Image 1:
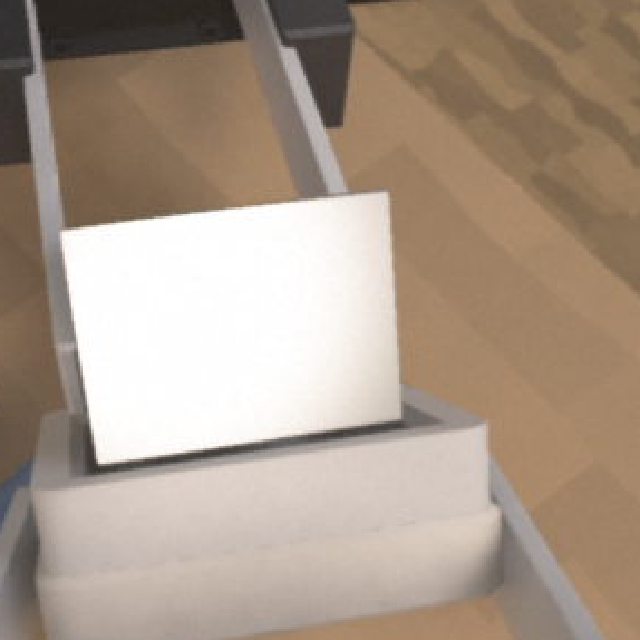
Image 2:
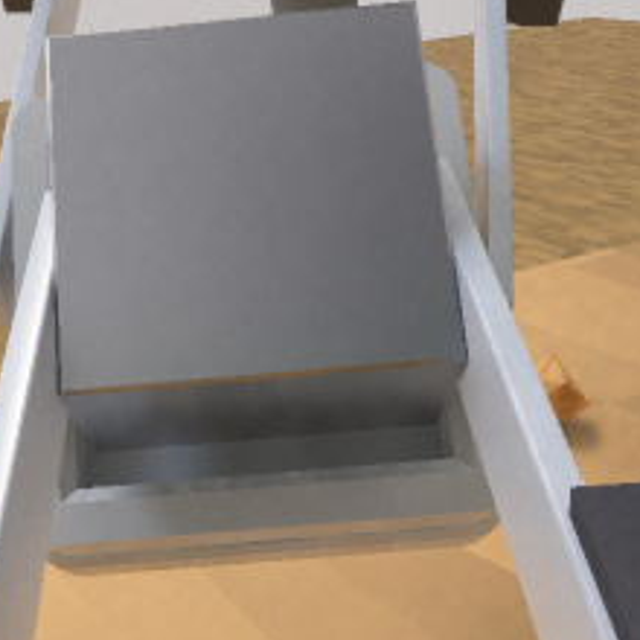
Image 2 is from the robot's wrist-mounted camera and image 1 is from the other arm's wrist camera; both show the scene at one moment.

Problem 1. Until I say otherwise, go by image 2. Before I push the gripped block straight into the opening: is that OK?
Yes. It's lined up and straight, so push it straight in.
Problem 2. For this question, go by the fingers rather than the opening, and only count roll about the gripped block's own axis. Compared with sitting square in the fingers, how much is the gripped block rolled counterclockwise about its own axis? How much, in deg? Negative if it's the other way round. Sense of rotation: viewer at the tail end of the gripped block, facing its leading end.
1
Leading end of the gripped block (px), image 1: (229, 418)
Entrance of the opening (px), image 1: (231, 417)
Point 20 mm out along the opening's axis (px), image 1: (216, 287)
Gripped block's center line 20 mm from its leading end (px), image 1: (213, 286)
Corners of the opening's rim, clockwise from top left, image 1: (81, 413), (337, 377), (428, 422), (83, 473)
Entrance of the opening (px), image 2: (248, 290)
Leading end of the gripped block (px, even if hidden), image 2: (251, 280)
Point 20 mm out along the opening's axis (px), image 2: (243, 235)
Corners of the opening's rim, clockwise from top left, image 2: (61, 142), (407, 109), (456, 455), (74, 486)
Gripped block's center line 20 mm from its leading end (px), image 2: (247, 224)
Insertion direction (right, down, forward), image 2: [0.07, 0.33, 0.94]
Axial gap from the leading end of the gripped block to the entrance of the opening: 0 mm
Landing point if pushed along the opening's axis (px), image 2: (251, 280)
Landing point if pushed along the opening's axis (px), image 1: (229, 419)
